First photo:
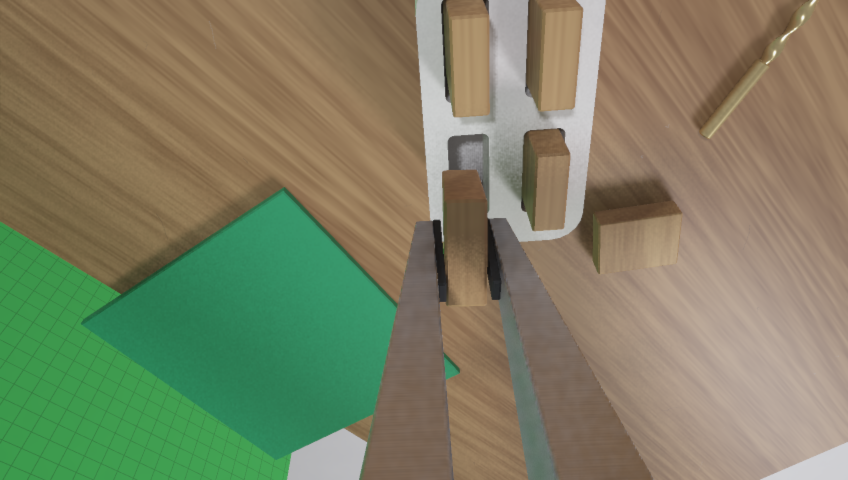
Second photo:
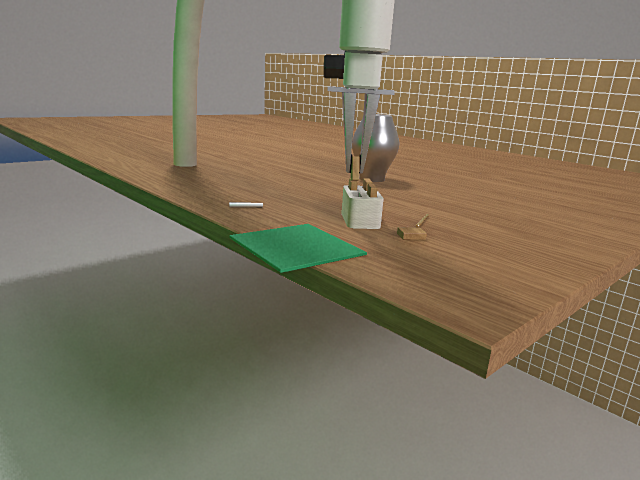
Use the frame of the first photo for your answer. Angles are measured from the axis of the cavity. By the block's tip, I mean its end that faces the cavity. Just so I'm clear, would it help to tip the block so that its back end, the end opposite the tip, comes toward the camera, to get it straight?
No

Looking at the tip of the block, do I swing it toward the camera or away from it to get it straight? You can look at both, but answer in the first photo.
Toward

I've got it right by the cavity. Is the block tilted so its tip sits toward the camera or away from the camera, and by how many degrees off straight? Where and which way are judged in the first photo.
Tip away from the camera, 18°

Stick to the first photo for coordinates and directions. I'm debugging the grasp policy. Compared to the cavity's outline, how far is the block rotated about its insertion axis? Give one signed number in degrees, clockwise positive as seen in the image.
2°

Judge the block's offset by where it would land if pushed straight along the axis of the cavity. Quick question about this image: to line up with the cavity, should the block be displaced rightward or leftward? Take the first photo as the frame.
It should be displaced rightward.

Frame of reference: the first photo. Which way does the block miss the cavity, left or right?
left

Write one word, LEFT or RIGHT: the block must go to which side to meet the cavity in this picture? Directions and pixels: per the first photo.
RIGHT
